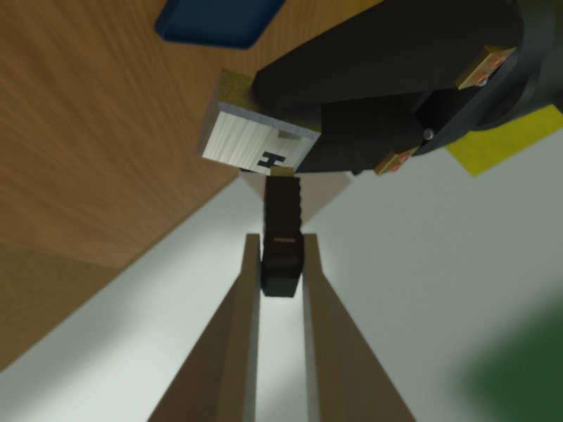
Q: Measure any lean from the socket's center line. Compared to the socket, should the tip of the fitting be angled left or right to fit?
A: Right.
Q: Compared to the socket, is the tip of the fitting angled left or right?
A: Left.
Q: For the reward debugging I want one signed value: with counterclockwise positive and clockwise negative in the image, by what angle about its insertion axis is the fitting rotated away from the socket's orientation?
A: 17.1°
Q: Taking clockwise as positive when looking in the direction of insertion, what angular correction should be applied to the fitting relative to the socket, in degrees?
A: 17.1°
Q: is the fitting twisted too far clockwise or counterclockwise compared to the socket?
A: counterclockwise
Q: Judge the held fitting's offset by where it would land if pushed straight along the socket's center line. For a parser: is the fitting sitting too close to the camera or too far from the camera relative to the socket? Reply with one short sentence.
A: It is too close to the camera.
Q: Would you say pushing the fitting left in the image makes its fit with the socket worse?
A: No
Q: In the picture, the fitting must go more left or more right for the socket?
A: More left
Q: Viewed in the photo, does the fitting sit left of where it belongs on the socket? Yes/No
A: No
